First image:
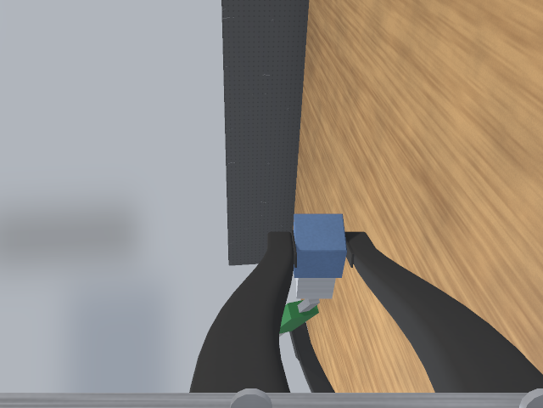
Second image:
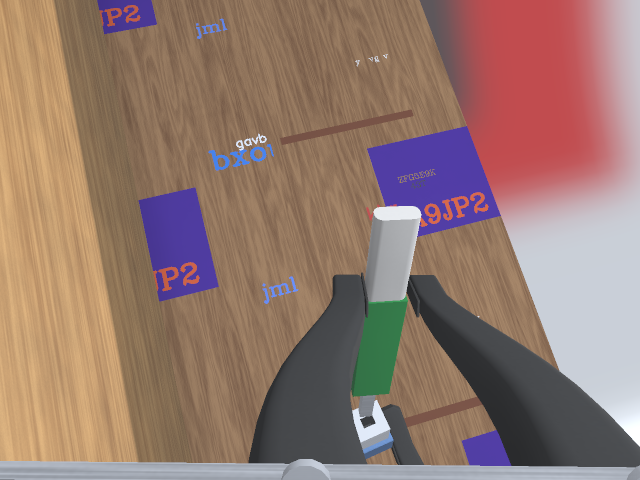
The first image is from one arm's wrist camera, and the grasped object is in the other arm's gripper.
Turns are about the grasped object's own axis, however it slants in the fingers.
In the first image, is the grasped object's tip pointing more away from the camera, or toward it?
toward

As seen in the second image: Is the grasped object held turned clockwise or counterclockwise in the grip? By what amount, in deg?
8° counterclockwise

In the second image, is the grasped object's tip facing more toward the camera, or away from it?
away
